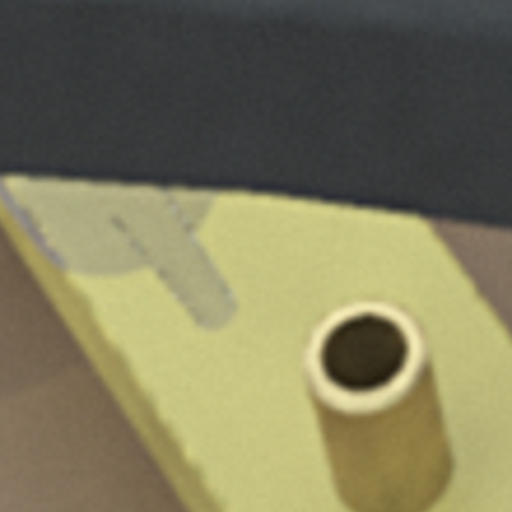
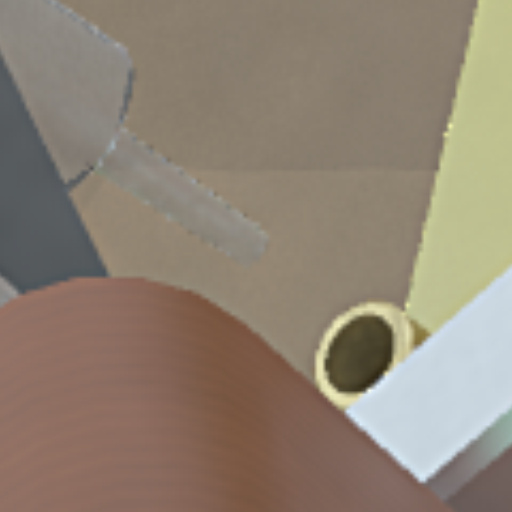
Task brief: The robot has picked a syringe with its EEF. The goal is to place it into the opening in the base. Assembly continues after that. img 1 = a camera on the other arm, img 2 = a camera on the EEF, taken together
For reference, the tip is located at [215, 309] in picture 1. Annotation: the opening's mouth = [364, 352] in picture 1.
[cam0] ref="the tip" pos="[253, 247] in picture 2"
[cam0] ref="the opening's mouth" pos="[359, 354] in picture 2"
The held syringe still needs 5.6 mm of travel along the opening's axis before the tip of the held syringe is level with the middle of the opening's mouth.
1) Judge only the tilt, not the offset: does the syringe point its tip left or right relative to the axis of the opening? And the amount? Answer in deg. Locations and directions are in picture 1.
Right, 10°
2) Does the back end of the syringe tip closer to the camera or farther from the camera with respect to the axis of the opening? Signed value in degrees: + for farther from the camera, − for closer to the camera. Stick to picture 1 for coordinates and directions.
0
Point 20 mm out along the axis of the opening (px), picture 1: [326, 199]
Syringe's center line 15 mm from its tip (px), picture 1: [142, 207]
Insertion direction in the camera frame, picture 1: [0.05, 0.68, 0.73]
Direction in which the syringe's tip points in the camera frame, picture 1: [0.22, 0.61, 0.76]
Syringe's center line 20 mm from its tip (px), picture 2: [56, 113]
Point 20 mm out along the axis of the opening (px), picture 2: [189, 228]
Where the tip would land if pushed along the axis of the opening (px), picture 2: [298, 281]
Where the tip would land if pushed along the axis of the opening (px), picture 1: [227, 350]
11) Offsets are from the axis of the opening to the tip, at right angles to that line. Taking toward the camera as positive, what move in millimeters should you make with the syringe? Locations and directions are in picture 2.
9.5 mm
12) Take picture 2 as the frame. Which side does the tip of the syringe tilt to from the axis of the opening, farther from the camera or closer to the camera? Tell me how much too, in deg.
Closer, 10°
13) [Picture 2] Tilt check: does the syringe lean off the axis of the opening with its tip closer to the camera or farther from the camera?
Closer
